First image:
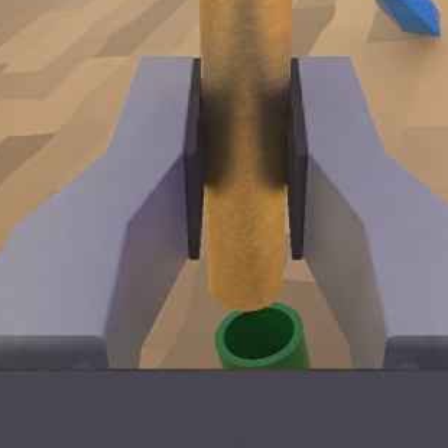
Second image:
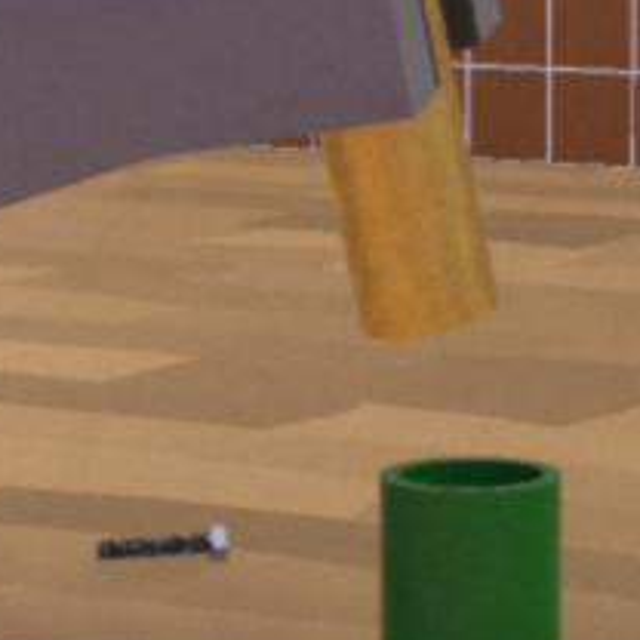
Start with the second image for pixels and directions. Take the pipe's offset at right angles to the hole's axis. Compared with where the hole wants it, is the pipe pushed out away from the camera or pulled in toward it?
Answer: Pushed out
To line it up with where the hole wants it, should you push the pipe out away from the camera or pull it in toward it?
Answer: Pull in
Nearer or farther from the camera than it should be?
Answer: farther
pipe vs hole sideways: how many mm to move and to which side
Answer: 4.5 mm, right
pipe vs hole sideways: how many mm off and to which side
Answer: 4.5 mm, left
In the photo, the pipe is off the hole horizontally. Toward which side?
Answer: The left side
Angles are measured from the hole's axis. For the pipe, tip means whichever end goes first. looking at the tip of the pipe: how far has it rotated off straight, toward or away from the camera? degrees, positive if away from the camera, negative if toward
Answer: +8°
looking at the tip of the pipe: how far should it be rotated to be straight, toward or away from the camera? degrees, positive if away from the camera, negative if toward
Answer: -8°
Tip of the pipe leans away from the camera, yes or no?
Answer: Yes
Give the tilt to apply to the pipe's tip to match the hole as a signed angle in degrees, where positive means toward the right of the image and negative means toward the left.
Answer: -11°
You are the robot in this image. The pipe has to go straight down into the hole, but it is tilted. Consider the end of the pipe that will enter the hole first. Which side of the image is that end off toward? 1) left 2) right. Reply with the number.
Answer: 2
